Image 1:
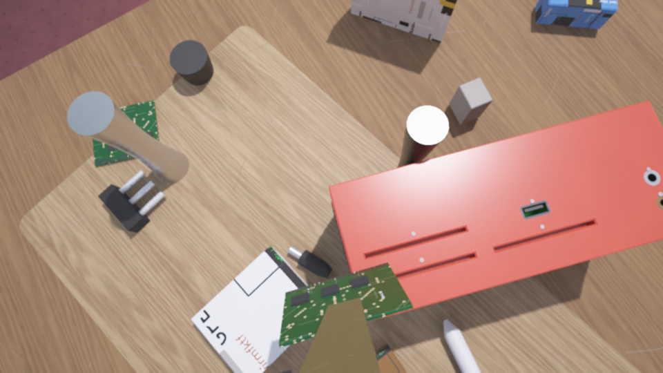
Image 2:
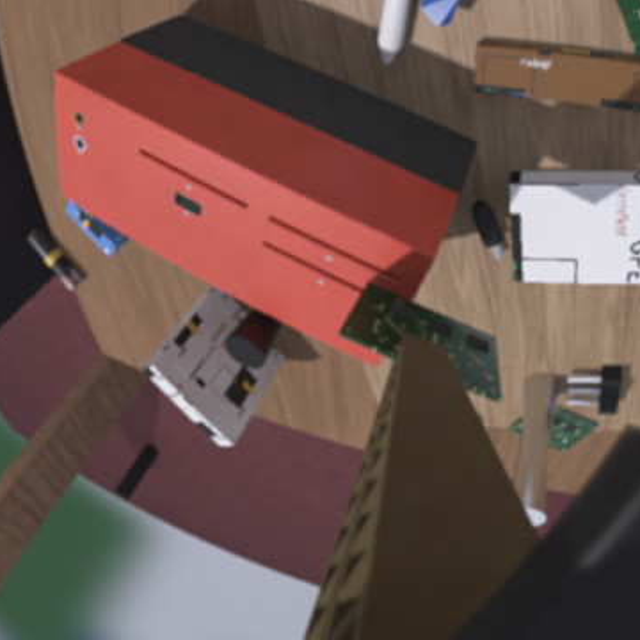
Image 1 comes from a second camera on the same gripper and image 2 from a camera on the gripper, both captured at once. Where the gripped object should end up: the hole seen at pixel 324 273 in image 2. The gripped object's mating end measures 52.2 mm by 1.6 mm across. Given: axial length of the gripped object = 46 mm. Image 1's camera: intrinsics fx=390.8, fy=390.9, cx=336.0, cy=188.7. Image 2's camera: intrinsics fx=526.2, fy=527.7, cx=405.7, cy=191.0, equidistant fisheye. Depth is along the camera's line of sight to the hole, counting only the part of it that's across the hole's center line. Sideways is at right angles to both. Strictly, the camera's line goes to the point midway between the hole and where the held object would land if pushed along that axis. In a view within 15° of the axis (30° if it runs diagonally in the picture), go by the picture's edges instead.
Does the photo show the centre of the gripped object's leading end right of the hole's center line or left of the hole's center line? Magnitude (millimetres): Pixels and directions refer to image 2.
Right, 42.4 mm

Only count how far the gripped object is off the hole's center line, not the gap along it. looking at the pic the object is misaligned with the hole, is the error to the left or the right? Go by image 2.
to the right

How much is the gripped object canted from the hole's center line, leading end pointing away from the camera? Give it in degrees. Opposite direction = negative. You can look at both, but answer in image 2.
23.4
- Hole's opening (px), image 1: (416, 242)
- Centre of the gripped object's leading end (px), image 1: (337, 278)
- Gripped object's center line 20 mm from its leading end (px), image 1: (340, 296)
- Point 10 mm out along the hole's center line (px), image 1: (419, 240)
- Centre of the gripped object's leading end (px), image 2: (431, 311)
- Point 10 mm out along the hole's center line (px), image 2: (313, 290)
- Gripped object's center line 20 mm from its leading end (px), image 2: (427, 333)
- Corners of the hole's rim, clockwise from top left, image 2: (264, 242), (386, 301), (385, 304), (263, 245)
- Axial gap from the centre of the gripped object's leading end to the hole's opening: 0.6 mm
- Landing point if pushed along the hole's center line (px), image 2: (431, 310)
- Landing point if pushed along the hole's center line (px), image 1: (337, 278)

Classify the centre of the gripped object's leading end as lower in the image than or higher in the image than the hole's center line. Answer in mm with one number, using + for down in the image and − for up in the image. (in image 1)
17.4

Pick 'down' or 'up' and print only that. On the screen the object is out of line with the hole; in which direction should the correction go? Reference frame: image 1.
up
